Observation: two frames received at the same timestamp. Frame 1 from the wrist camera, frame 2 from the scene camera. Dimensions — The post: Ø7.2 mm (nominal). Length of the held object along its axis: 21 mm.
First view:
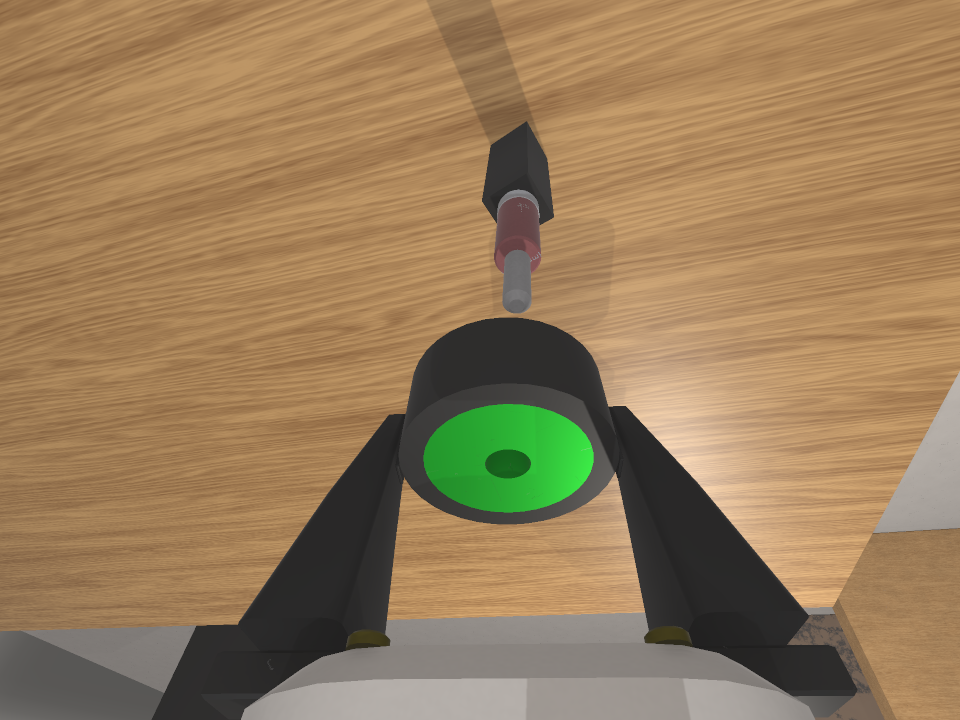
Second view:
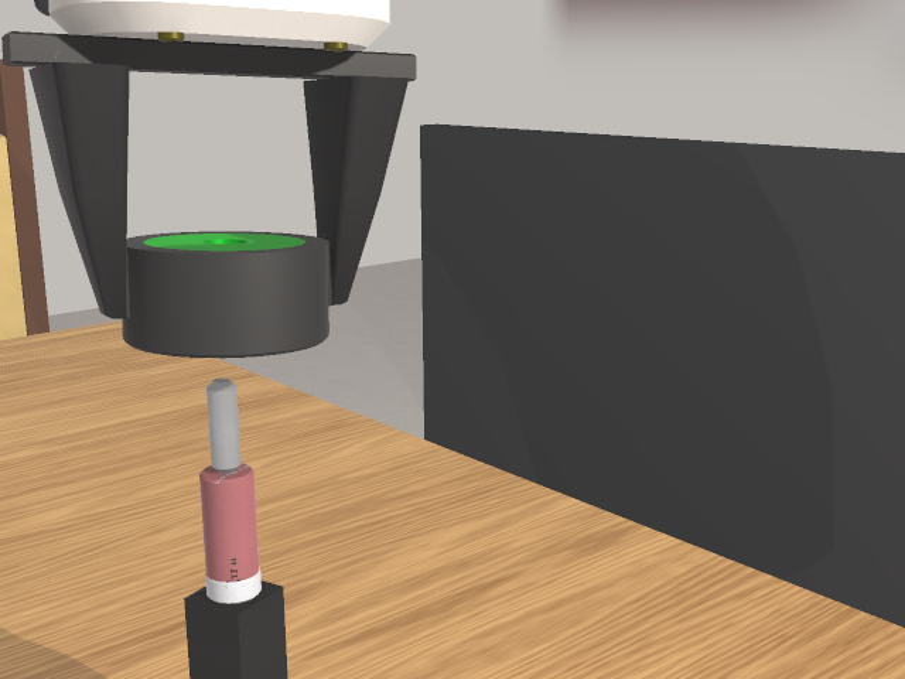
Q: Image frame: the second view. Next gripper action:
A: Tilt the held object's rear end 2.2° to the left and 2.7° nearer to the camera, pivoting on its leading end. Move the held object 2.1 mm to the left and 15.6 mm further from the camera. Then push it straight on.

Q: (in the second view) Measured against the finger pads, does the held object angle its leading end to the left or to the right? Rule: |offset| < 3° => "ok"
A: ok

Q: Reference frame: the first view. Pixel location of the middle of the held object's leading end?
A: (505,392)

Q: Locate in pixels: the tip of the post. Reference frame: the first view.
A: (516,305)

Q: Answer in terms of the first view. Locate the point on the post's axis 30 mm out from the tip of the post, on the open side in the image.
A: (515,394)

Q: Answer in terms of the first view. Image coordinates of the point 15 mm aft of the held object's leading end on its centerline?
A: (507,440)

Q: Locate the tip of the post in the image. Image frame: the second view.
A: (221,380)

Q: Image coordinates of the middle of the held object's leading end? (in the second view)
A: (227,337)

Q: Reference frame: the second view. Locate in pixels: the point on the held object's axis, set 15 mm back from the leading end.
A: (226,270)

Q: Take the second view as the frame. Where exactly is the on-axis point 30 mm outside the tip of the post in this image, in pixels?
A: (213,256)

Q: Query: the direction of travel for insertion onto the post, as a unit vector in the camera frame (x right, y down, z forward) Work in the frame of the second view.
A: [0.01, 0.97, 0.25]

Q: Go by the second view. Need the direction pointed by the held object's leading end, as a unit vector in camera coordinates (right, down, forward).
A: [-0.02, 0.98, 0.20]

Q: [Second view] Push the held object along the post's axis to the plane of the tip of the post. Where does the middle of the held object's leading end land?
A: (231,398)

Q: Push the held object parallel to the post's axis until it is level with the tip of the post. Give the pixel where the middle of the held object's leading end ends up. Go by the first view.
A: (506,354)

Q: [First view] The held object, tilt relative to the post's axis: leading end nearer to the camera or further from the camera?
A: further

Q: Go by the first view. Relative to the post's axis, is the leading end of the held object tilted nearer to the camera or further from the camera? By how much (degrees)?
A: 2.1° further
